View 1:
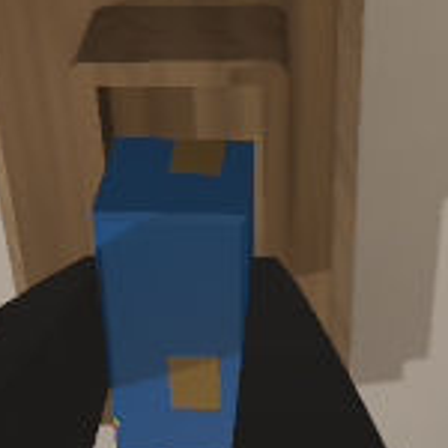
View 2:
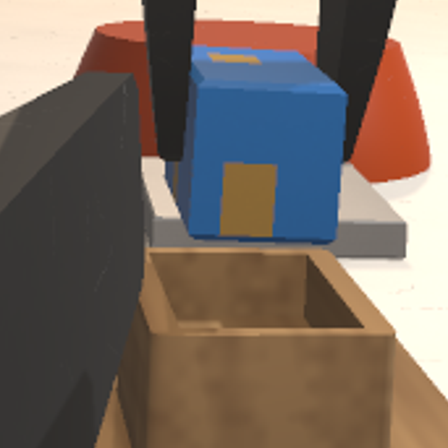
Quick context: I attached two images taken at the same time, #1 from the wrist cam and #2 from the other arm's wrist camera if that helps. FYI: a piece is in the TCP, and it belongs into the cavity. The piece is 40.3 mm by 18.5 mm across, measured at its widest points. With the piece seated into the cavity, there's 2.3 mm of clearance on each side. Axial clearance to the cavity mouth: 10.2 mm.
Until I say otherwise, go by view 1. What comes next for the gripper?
It's lined up and straight, so slide it straight in.

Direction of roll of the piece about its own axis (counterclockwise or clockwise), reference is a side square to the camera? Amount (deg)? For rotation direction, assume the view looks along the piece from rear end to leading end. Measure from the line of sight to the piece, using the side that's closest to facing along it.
10° counterclockwise
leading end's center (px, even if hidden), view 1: [190, 259]
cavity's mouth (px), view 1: [187, 221]
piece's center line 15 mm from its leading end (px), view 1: [180, 324]
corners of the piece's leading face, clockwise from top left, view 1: [122, 140], [247, 142], [249, 363], [141, 360]
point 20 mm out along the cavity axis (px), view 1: [177, 300]
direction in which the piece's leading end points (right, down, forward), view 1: [0.03, -0.58, 0.82]
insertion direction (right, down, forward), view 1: [0.01, -0.58, 0.82]
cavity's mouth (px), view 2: [249, 287]
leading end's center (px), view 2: [244, 213]
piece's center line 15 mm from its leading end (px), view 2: [252, 103]
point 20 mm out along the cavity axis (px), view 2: [256, 141]
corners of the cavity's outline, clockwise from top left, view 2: [148, 252], [307, 253], [365, 327], [179, 328]
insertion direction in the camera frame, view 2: [-0.06, 0.99, 0.13]
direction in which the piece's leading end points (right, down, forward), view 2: [-0.08, 0.99, 0.12]
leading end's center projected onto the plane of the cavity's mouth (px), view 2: [240, 287]
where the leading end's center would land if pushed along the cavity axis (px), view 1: [195, 221]
